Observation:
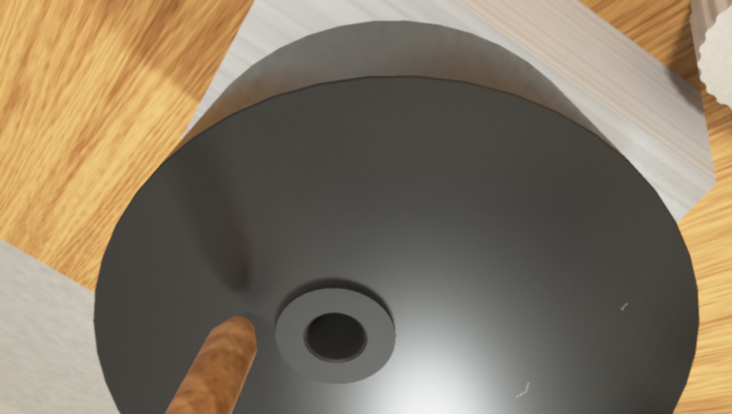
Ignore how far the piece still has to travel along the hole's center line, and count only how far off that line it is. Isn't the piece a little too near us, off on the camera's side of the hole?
Yes
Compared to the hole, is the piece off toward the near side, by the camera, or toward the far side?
Toward the near side, 2 mm.
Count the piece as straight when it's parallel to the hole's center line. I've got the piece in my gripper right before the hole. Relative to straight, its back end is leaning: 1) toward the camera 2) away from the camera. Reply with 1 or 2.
1
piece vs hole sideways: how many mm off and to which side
21 mm, left
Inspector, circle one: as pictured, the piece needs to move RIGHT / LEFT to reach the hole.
Right
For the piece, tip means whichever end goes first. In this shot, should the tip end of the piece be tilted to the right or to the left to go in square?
It should be tilted to the left.
